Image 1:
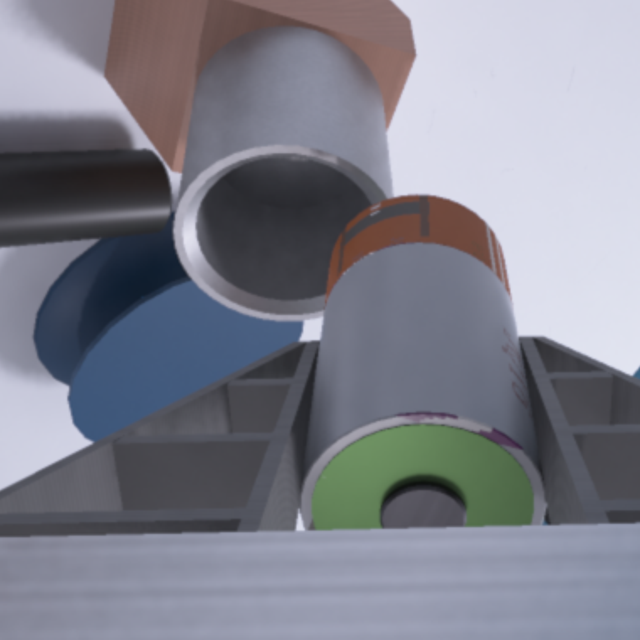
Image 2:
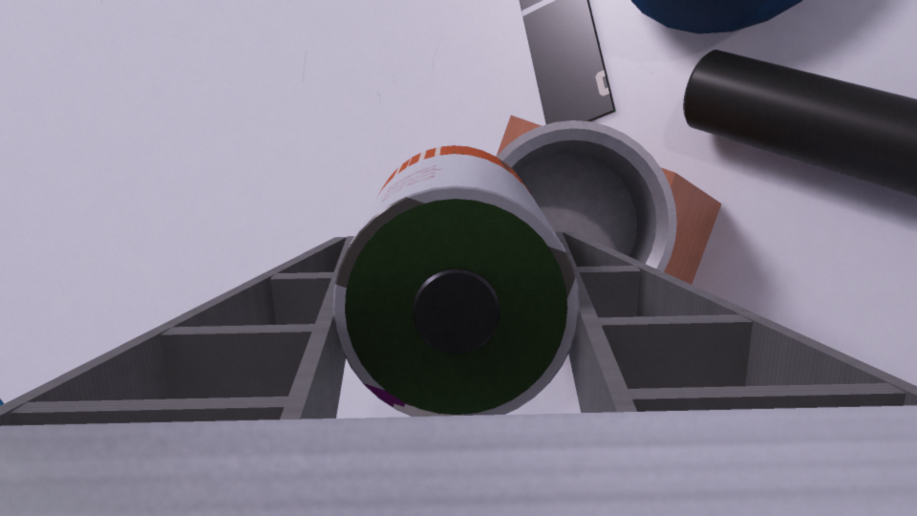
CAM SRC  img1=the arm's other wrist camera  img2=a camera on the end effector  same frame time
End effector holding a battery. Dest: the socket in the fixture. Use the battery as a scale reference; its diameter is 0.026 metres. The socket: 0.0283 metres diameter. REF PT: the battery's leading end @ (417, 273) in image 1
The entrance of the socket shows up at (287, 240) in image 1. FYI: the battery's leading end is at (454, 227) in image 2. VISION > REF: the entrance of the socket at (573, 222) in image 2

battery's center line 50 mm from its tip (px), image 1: (423, 511)
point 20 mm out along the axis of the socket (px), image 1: (286, 329)
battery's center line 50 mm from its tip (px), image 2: (456, 309)
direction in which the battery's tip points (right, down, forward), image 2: [-0.01, -0.20, 0.98]
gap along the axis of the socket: 10.4 mm
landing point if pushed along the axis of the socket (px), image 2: (458, 227)
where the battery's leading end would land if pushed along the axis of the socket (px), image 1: (412, 229)

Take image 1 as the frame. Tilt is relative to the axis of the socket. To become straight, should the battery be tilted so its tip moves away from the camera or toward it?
It should be tilted so its tip moves toward the camera.

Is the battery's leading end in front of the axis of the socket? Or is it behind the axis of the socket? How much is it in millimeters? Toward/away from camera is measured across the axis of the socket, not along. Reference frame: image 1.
in front, 0.9 mm

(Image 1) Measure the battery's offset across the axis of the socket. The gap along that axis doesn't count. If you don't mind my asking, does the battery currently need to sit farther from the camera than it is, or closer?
farther

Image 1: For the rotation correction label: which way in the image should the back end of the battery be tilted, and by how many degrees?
Right, 4°

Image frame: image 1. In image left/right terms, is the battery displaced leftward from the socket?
No

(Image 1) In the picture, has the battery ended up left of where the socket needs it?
No

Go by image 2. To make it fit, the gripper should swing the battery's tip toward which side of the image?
Right

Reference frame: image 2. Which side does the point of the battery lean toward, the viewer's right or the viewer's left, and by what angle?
The viewer's left, 4°

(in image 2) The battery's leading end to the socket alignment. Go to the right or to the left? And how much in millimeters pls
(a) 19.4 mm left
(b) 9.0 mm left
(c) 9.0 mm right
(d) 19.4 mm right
d

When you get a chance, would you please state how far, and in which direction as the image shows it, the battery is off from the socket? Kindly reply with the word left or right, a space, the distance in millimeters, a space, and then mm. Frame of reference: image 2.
left 19.4 mm
